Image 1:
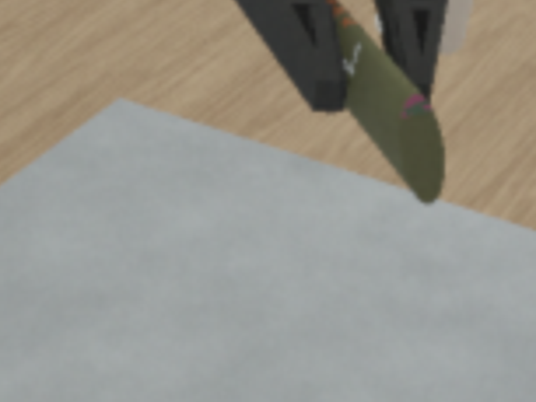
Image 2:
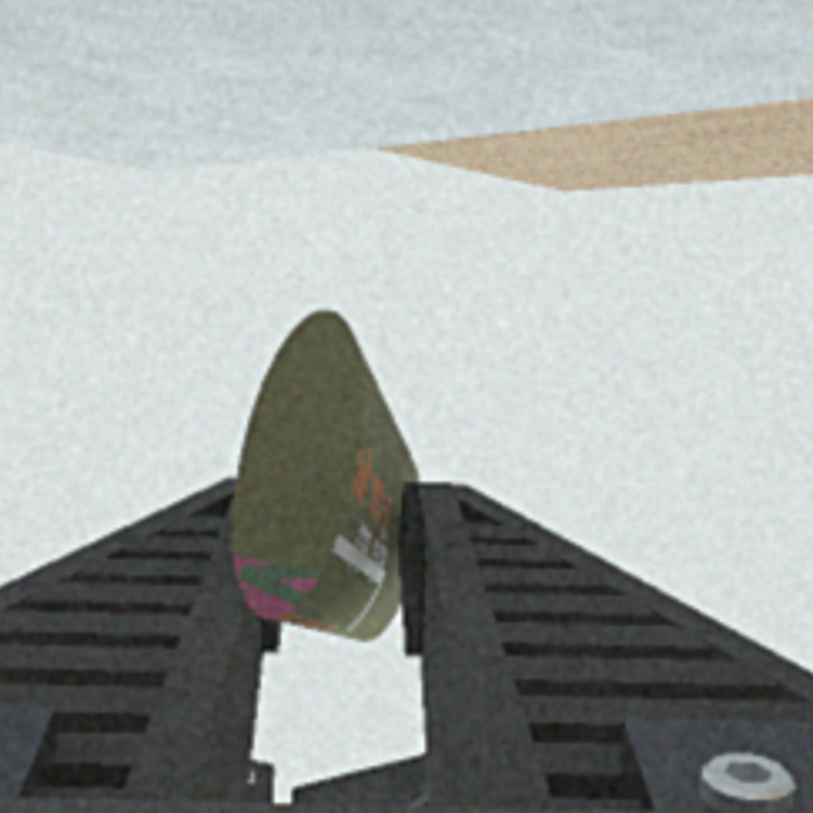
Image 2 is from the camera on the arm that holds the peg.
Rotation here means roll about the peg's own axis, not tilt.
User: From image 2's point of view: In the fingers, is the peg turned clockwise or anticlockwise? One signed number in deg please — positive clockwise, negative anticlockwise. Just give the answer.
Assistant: 10
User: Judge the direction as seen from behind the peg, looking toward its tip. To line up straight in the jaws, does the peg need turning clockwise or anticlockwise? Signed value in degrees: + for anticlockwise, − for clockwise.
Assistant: 10
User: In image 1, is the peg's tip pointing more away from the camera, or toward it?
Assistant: Toward
